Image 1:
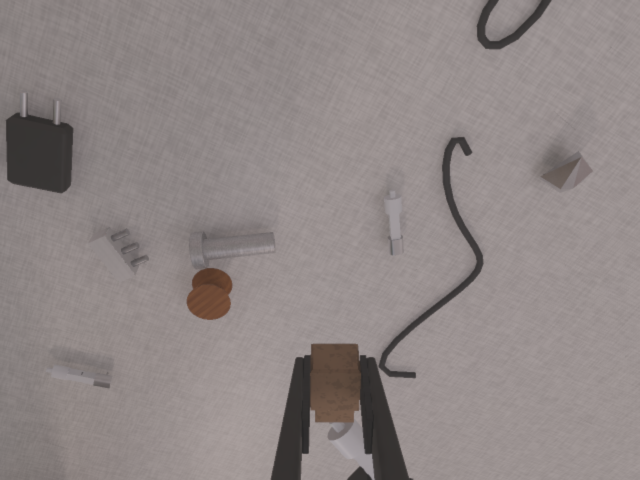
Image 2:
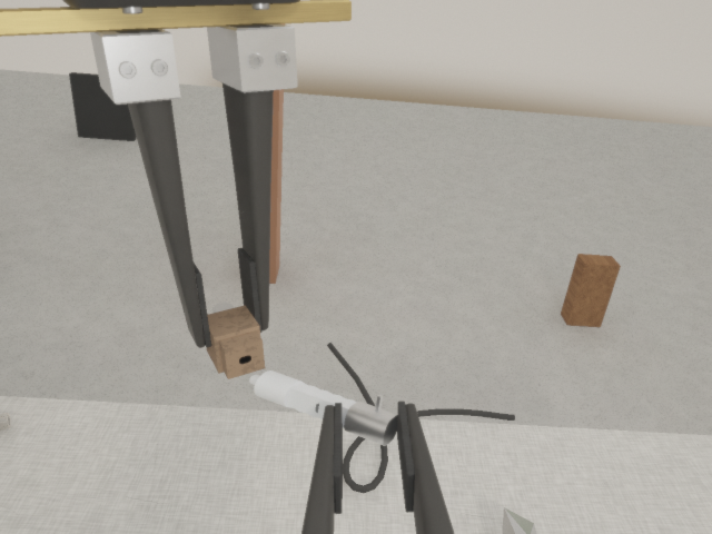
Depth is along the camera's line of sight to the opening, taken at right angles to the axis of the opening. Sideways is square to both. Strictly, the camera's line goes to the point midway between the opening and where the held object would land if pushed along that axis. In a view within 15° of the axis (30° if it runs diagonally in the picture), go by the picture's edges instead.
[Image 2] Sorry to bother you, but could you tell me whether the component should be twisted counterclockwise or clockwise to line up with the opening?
Counterclockwise
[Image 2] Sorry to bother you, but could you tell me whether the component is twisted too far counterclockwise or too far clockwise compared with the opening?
Clockwise
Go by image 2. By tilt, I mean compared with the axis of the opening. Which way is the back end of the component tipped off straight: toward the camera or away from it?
The back end is tipped away from the camera.
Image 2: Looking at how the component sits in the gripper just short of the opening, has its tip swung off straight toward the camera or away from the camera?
Its tip has swung 13° toward the camera.
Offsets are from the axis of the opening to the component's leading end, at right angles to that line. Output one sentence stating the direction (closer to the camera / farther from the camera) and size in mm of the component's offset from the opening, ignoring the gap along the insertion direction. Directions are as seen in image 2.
The component is 2.6 mm farther from the camera.
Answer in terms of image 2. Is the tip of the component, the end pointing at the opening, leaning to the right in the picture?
No
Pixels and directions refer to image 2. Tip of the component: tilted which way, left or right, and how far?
31° to the left
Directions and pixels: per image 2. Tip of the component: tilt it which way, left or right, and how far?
31° to the right
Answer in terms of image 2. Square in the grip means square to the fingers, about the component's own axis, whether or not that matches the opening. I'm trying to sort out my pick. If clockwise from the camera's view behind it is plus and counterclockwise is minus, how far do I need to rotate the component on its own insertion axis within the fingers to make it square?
-21°
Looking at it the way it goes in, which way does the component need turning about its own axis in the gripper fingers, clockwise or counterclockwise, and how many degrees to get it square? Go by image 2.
21° counterclockwise
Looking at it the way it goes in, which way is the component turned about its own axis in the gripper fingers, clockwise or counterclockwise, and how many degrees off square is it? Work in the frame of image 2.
21° clockwise
